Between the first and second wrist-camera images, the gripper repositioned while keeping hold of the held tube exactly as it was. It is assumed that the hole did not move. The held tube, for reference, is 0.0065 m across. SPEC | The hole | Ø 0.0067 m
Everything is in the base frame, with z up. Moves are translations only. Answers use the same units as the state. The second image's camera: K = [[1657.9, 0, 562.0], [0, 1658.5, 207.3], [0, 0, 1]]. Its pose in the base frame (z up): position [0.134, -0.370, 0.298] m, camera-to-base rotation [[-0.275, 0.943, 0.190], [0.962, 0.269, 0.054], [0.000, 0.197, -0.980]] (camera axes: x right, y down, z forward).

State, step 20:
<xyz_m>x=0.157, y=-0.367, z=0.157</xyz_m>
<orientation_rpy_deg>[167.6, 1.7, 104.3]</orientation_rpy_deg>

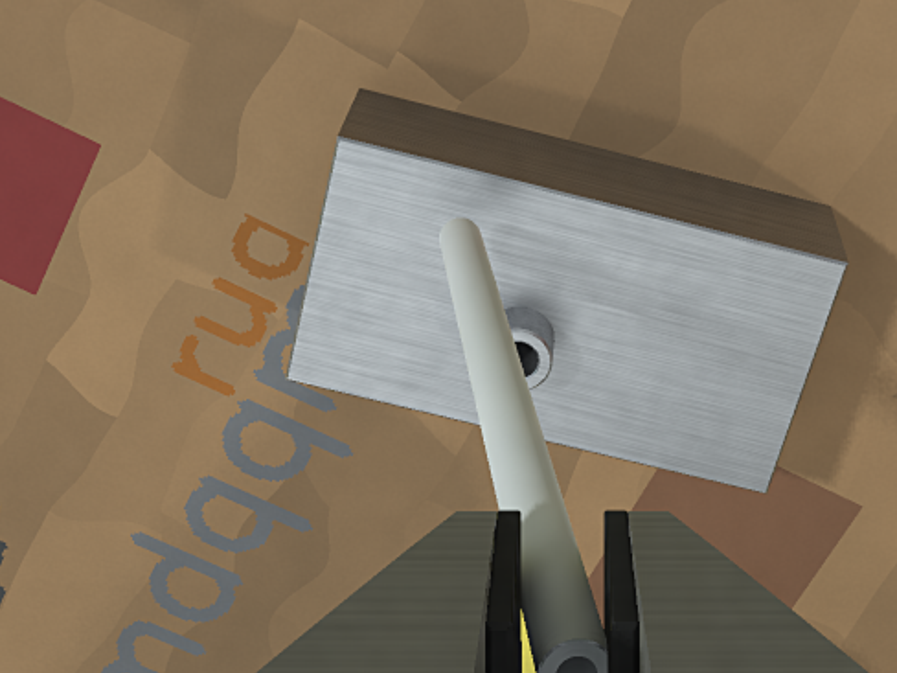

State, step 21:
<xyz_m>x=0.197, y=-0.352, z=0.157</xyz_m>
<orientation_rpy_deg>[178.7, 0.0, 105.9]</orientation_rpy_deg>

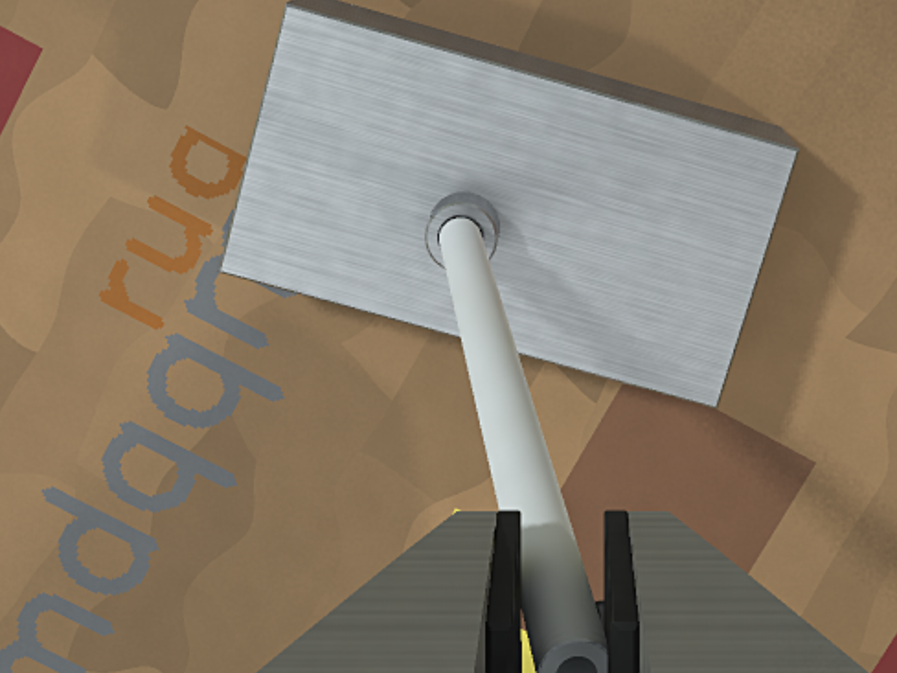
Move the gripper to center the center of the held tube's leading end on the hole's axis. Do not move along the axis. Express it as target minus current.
x=0.001, y=0.000, z=0.000
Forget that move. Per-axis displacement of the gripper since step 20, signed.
x=0.040, y=0.015, z=0.000
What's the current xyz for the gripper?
x=0.197, y=-0.352, z=0.157
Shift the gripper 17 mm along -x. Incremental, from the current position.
x=-0.017, y=0.000, z=0.000
